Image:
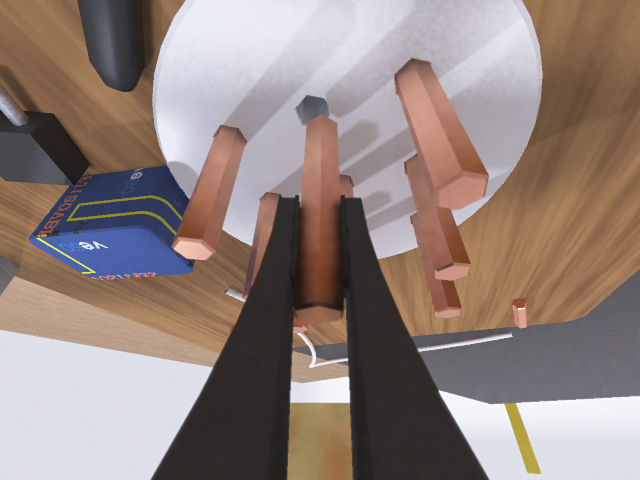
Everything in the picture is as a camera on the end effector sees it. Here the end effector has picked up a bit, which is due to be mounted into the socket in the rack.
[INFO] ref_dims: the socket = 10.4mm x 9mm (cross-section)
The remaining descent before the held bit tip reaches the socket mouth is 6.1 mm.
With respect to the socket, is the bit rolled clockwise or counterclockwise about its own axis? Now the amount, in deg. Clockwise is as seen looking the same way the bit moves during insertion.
19 deg clockwise
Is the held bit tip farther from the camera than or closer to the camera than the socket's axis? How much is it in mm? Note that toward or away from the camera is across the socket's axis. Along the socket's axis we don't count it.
1.6 mm farther
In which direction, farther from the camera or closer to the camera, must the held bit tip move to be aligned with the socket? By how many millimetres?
1.6 mm closer
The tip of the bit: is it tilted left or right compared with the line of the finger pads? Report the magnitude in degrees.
1 deg right
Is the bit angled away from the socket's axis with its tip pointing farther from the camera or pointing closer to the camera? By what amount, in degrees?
0 deg
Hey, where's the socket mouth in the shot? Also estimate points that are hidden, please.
(313, 112)
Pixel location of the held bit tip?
(322, 129)
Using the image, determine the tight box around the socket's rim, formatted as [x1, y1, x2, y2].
[296, 95, 329, 127]
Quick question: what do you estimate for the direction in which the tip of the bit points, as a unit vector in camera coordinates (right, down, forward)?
[0.01, -0.81, 0.58]
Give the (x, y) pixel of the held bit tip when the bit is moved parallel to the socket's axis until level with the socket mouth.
(322, 117)
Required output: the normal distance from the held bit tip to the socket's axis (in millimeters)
3.2
